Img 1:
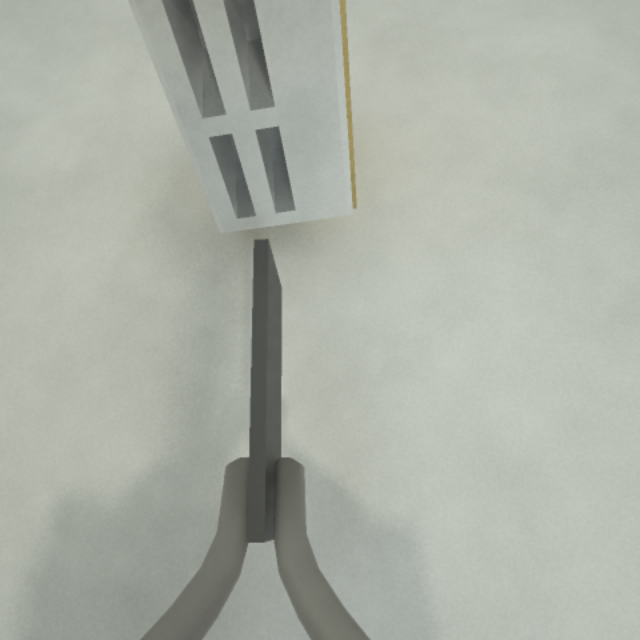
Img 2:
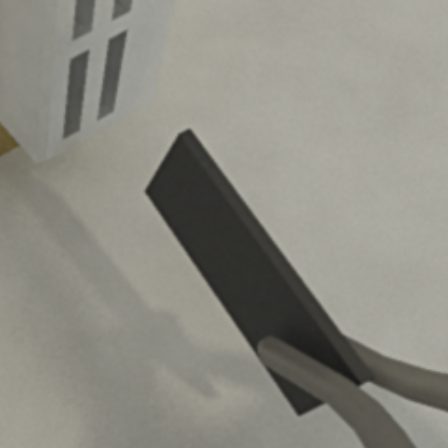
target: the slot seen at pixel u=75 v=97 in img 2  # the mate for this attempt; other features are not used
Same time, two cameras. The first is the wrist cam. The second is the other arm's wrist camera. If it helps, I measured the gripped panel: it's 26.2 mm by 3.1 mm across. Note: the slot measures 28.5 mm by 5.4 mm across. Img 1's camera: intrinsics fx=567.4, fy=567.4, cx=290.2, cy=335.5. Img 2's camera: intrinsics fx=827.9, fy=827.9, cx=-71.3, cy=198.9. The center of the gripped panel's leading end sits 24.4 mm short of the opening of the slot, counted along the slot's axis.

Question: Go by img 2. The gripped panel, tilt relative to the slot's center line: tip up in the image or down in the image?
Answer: up

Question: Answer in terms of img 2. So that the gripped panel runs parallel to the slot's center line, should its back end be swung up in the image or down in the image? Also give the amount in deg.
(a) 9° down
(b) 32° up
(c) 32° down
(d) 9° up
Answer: d

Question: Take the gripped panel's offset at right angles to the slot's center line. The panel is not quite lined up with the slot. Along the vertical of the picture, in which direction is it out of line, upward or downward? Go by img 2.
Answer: Upward

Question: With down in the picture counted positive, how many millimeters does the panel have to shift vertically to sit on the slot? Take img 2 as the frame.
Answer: 4.1 mm
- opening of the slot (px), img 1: (234, 180)
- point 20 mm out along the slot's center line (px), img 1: (236, 245)

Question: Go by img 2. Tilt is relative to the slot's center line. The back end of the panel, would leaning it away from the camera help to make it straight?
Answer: No

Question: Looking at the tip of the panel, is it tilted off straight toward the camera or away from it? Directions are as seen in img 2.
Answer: Toward
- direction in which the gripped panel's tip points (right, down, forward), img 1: [0.00, -0.95, 0.31]

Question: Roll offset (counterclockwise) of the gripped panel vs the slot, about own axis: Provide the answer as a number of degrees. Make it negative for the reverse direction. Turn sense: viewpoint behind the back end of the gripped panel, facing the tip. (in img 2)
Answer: -2
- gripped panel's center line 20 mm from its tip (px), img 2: (217, 234)
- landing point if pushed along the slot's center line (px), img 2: (97, 94)
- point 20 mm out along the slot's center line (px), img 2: (130, 152)
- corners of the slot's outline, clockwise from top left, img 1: (208, 137), (232, 133), (256, 216), (236, 218)
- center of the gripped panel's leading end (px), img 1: (269, 265)

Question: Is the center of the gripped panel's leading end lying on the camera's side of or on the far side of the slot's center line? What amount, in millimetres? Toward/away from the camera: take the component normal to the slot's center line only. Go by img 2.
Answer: 6.5 mm to the far side
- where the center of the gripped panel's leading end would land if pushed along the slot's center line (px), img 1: (264, 185)
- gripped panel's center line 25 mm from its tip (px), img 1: (267, 371)
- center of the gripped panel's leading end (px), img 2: (165, 161)
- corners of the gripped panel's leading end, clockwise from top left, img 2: (178, 132), (190, 127), (154, 185), (143, 190)
